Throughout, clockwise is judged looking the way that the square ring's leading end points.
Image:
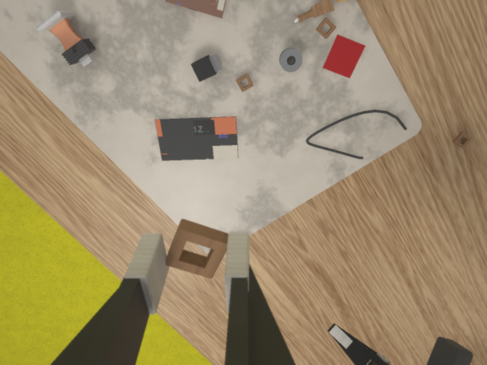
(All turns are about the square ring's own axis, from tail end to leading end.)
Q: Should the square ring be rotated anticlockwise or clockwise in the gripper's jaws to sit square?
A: Anticlockwise

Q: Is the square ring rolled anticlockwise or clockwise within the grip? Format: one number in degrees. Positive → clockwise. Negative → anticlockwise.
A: 24
